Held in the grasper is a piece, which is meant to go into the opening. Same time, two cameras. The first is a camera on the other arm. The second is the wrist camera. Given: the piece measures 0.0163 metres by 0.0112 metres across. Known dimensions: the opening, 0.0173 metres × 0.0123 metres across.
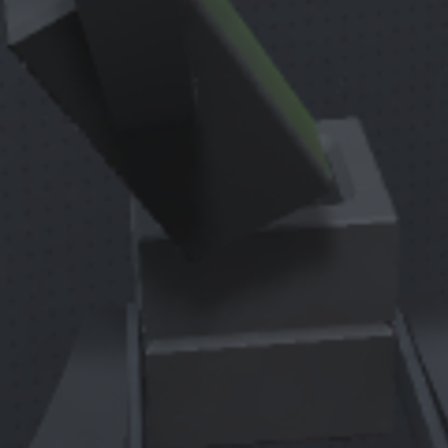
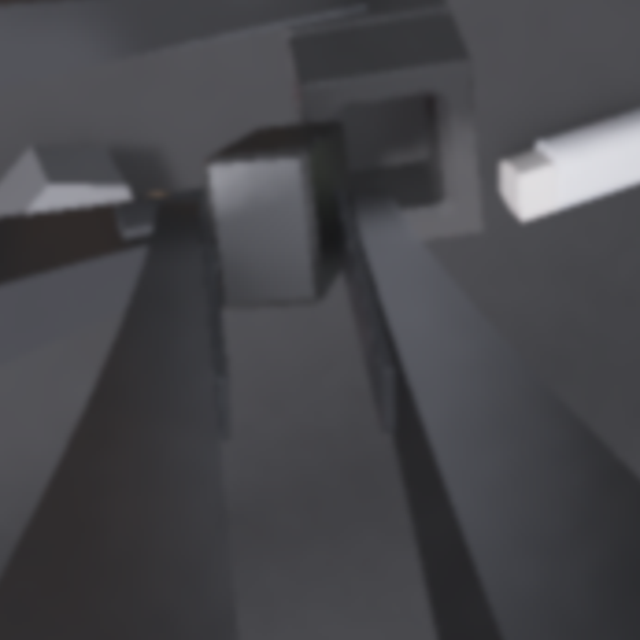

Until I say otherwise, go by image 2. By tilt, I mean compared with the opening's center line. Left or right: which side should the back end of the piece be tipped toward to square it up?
Right
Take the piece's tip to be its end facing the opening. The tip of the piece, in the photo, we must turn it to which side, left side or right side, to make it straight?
left
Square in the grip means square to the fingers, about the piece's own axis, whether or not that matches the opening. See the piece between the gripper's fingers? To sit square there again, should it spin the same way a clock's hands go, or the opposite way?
It should spin the same way as a clock's hands, by 3°.
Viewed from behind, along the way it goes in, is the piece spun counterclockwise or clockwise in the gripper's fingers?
counterclockwise
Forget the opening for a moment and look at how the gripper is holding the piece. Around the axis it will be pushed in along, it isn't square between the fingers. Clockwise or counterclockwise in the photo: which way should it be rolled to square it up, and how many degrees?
clockwise, 3 degrees
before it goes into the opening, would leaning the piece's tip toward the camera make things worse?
no
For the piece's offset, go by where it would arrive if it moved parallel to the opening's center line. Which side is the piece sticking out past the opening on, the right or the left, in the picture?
left
